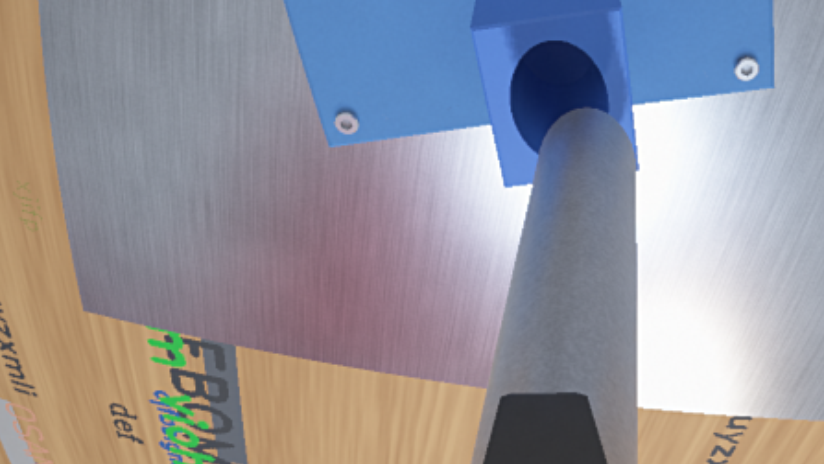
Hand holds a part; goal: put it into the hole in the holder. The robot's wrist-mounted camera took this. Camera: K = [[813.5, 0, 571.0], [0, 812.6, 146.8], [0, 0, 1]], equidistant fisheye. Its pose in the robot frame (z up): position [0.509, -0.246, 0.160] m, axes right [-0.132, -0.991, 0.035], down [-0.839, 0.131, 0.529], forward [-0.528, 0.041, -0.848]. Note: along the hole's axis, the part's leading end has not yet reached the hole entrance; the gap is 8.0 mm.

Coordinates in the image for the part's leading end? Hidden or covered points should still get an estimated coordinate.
(586, 171)
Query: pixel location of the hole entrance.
(559, 104)
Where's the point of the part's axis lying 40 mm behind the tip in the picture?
(564, 383)
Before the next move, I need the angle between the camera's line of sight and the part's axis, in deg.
28 degrees
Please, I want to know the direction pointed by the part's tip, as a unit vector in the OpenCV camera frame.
[0.07, -0.44, 0.89]
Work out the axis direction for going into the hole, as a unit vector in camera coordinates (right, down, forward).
[-0.04, -0.53, 0.85]
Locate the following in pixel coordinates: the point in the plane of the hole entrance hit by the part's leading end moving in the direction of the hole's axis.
(583, 139)
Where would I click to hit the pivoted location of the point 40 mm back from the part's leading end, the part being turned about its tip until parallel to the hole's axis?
(608, 413)
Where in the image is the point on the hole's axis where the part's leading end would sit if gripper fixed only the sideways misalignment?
(560, 134)
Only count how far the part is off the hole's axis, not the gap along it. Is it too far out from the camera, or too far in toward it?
Too far out from the camera, 6 mm.
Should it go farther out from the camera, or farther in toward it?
Farther in toward the camera, 6 mm.
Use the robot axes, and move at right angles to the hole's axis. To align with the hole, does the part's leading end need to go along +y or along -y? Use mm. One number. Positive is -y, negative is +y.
-3
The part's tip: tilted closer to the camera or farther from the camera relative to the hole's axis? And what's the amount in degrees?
farther, 6 degrees
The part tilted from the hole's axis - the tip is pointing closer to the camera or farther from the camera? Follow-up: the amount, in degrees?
farther, 6 degrees
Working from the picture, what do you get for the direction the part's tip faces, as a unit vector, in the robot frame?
[-0.11, -0.09, -0.99]
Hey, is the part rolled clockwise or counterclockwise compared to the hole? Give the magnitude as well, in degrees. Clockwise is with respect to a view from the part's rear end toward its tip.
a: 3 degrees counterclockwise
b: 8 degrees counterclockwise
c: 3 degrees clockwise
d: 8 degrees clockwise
d
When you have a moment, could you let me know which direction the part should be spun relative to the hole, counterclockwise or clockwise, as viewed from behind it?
Counterclockwise
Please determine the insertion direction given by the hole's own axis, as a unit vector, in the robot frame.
[0.00, 0.00, -1.00]
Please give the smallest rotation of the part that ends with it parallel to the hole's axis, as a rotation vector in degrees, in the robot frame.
[5, -6, 0]
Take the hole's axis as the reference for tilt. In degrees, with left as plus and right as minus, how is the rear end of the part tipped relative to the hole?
+5°
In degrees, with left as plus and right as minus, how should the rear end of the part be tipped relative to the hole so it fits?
-5°
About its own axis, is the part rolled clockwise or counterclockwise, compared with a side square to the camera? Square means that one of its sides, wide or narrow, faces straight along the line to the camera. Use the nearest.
counterclockwise
